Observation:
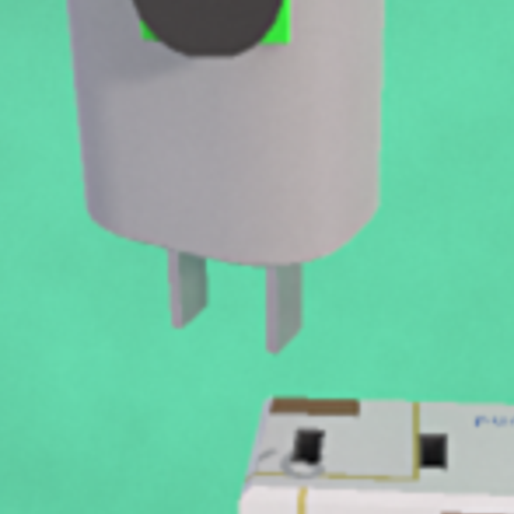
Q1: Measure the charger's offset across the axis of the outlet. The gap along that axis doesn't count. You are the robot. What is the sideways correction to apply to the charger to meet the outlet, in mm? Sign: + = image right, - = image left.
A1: +15 mm
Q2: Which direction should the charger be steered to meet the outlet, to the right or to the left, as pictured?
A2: It should be steered to the right.
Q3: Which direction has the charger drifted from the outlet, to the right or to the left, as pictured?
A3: It has drifted to the left.
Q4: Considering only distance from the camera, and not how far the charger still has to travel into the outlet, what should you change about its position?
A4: Move it closer to the camera
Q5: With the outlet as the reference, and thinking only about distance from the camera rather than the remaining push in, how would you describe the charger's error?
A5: Further from the camera than the target
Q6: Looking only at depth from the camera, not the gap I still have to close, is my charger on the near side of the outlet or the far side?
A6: It's on the far side.
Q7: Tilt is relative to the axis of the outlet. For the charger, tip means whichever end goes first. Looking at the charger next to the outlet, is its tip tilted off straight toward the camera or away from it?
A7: Its tip is tilted off away from the camera.
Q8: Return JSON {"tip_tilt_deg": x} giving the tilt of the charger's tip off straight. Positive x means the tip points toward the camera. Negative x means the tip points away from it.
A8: {"tip_tilt_deg": -9.2}
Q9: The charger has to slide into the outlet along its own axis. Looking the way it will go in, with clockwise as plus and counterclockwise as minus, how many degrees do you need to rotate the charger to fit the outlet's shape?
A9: -21.4°
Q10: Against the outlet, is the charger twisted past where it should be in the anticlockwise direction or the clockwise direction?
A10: clockwise
